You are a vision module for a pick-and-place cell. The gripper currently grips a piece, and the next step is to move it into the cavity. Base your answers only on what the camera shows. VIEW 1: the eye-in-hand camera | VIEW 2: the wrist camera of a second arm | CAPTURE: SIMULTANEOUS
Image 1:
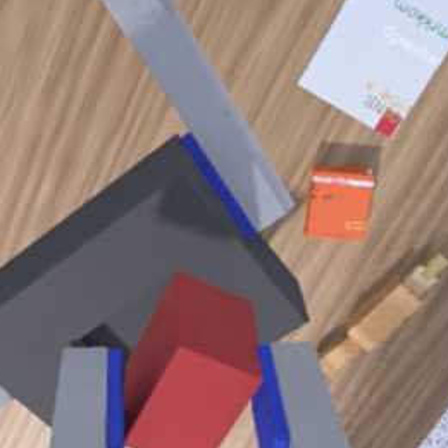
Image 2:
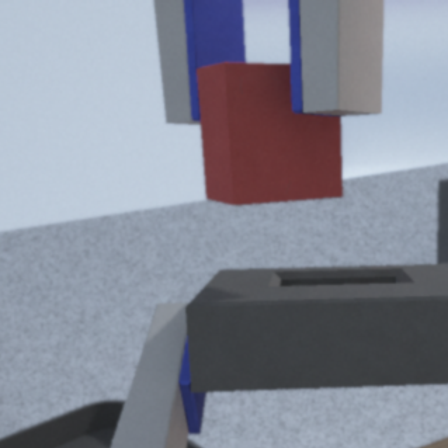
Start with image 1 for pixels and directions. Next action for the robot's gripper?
Swing the piece's rear end 3.2° further from the camera, pivoting on its leading end. Turn it 26.7° clockwise, as seen from its rear end. Move the piece 6.6 mm to the left and 12.8 mm further from the camera. Then slide it straight in.
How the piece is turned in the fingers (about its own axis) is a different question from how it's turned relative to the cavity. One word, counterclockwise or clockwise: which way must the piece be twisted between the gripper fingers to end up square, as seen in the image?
counterclockwise
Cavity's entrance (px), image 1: (154, 339)
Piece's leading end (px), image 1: (187, 333)
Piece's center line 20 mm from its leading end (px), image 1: (190, 399)
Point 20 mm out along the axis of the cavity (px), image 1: (157, 401)
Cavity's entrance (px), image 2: (339, 276)
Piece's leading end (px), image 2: (273, 198)
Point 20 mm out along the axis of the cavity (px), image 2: (337, 178)
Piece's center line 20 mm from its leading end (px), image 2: (268, 89)
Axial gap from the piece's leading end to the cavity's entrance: 16.6 mm
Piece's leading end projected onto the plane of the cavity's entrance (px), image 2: (277, 283)
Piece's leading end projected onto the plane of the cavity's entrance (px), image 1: (182, 284)
